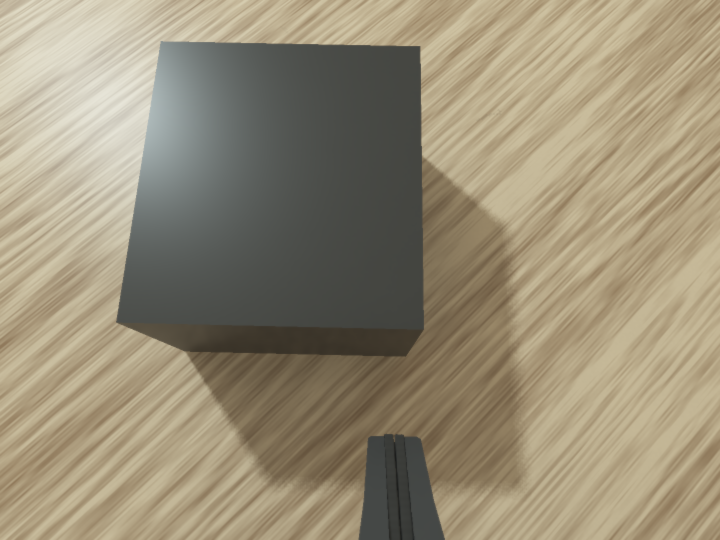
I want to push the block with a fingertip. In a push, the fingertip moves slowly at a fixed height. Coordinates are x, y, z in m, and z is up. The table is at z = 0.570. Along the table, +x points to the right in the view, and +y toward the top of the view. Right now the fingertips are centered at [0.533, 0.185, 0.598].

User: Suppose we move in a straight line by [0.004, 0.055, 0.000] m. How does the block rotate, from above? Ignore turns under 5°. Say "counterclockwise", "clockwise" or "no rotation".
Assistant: counterclockwise

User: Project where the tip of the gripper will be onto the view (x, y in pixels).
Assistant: [405, 178]

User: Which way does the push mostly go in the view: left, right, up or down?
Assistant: up
